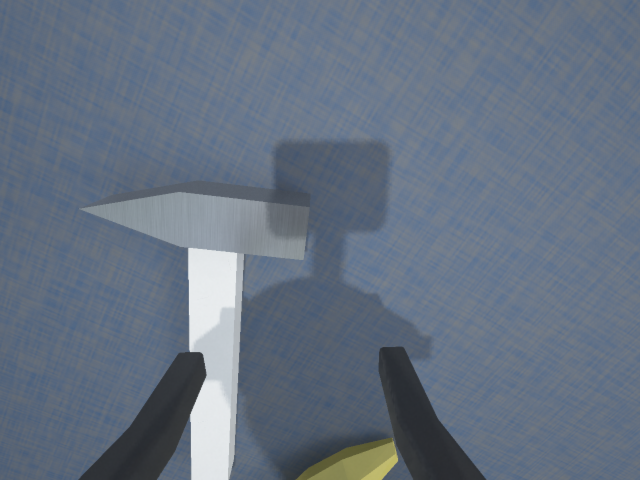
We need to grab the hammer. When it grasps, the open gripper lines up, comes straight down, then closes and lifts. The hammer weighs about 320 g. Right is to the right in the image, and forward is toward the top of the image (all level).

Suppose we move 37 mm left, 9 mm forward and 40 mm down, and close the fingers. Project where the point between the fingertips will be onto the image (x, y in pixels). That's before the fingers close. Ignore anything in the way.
(210, 280)

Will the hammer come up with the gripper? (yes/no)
no

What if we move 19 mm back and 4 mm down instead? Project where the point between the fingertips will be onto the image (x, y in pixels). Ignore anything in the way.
(294, 397)

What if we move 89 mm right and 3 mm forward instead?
(569, 352)

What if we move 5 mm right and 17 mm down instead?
(309, 330)

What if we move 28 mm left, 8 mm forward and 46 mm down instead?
(234, 275)
